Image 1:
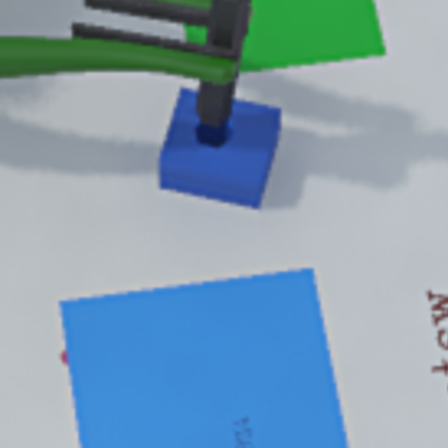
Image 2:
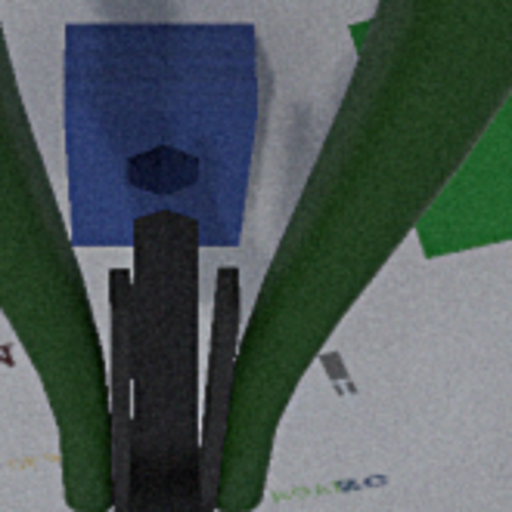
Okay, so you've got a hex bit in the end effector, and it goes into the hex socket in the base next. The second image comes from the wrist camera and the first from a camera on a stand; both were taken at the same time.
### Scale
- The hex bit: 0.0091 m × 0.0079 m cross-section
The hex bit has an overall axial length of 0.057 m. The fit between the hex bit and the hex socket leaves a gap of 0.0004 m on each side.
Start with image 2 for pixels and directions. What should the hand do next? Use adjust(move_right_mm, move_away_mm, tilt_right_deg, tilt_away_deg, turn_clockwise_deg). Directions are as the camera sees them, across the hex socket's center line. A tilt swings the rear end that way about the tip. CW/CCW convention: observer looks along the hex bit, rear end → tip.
adjust(-0.2, 0.2, 1, -5, 0)
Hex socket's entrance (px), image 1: (213, 131)
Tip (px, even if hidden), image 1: (212, 113)
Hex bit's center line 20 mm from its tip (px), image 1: (220, 70)
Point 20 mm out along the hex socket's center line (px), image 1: (213, 86)
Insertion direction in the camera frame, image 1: [-0.06, 0.51, 0.86]
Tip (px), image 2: (165, 226)
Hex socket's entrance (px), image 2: (162, 174)
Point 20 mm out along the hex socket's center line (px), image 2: (164, 312)
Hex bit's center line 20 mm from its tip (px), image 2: (164, 376)
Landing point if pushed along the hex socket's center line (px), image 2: (164, 173)
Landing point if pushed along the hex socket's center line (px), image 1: (212, 130)
